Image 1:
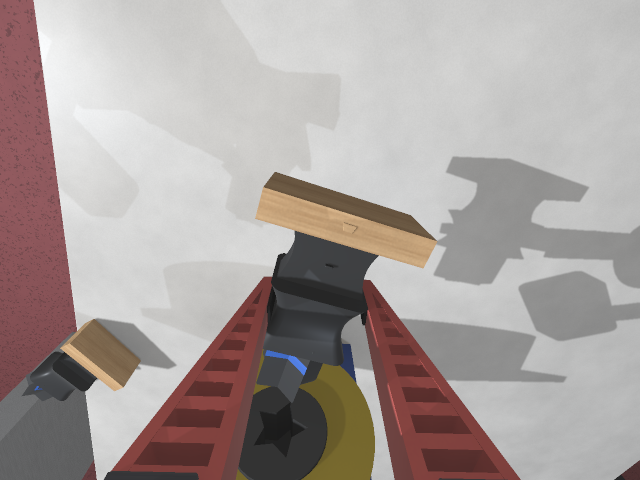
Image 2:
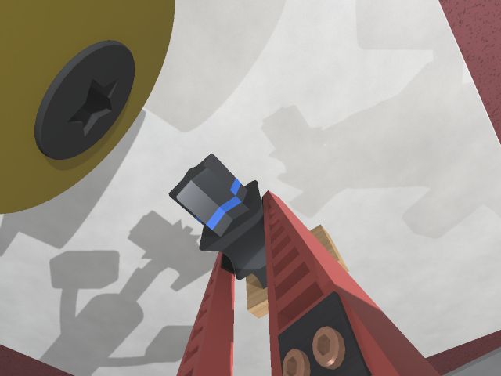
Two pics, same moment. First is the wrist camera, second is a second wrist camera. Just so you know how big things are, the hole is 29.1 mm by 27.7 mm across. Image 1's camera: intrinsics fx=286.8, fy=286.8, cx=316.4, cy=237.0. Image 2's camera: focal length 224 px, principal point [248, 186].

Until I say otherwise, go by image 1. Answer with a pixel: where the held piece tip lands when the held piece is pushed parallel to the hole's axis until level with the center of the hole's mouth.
[285, 433]
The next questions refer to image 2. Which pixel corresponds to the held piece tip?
[190, 175]
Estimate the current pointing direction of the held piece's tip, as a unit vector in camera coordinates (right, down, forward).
[-0.63, -0.67, -0.39]
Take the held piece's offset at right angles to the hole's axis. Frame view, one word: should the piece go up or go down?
up
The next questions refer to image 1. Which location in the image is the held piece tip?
[284, 374]
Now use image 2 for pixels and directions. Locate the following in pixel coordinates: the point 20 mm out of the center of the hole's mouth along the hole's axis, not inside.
[142, 134]
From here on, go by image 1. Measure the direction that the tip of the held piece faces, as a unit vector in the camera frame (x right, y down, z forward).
[-0.31, 0.88, 0.36]
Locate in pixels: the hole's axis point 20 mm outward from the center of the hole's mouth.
[279, 403]
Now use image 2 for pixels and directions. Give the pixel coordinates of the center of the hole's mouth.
[96, 106]
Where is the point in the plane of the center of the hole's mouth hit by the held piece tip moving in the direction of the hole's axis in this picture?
[88, 114]
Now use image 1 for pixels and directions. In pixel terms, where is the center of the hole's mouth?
[279, 427]
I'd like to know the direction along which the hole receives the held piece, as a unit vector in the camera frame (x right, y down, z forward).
[-0.04, 0.90, 0.43]
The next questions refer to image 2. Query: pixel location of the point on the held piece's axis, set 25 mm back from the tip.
[227, 210]
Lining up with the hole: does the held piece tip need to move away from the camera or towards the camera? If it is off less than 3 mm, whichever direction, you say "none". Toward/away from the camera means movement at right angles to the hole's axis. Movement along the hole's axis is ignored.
none
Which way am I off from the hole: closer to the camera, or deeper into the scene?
Closer to the camera.
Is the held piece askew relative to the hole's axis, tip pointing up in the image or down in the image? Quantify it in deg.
12° up
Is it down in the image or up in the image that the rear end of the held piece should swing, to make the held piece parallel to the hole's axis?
up
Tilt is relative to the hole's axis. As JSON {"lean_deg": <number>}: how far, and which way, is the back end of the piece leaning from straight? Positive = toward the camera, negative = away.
{"lean_deg": -10}
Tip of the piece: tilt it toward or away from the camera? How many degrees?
Away, 10°
